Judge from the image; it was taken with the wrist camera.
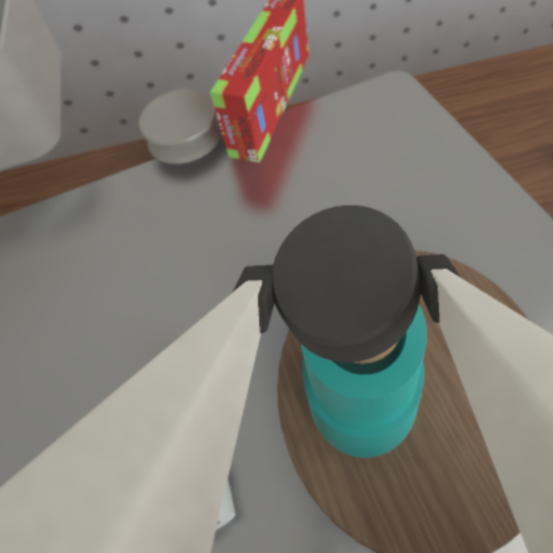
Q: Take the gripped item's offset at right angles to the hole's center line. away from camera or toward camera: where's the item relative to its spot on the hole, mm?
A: toward camera, 1.8 mm
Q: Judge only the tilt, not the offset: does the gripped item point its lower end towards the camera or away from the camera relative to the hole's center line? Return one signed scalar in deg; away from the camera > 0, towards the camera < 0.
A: +1
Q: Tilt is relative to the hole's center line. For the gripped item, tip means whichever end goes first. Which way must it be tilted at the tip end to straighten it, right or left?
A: left
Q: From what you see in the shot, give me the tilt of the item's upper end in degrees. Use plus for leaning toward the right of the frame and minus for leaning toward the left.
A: -9°
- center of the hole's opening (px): (362, 327)
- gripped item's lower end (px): (363, 320)
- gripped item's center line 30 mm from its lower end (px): (343, 271)
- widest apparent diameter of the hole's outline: 90 px
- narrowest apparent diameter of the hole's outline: 86 px
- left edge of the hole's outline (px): (319, 326)
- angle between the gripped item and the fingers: 49°
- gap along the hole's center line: 9.2 mm
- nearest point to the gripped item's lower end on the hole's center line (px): (362, 314)
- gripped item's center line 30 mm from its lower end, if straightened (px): (363, 269)
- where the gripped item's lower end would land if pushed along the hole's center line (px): (363, 333)
